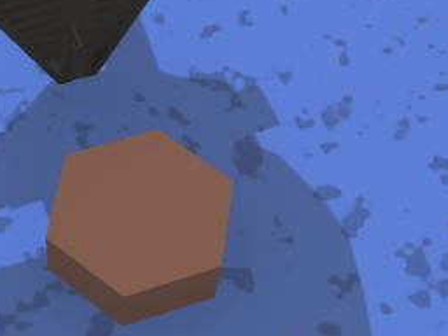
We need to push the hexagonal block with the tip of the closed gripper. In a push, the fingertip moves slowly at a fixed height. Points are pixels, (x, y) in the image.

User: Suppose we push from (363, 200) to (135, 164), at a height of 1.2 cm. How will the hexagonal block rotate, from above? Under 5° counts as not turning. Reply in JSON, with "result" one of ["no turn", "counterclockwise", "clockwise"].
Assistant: {"result": "counterclockwise"}
